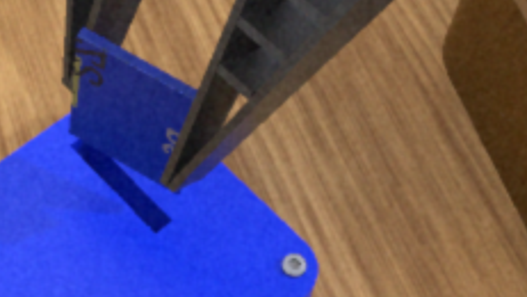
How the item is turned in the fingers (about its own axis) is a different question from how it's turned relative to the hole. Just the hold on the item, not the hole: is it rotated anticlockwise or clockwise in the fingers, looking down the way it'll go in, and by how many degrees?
Anticlockwise, 18.9°

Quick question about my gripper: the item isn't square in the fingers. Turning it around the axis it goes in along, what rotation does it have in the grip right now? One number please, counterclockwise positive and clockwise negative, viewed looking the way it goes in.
18.9°

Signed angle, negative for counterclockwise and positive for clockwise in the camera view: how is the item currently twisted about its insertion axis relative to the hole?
-18.8°

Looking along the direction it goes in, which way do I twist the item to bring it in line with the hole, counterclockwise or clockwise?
Twist it 18.8° clockwise.

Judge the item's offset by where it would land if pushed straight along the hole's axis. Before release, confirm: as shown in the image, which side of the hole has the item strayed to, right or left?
Right

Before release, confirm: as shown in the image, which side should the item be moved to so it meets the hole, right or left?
Left

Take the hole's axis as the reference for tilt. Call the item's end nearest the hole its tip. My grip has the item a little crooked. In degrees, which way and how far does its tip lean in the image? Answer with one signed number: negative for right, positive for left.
6.1°

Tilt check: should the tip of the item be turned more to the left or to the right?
right

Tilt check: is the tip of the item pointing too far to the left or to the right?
left

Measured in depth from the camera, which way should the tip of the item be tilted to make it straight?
Toward the camera

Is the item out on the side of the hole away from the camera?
No

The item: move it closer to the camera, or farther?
Farther

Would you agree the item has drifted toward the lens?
Yes
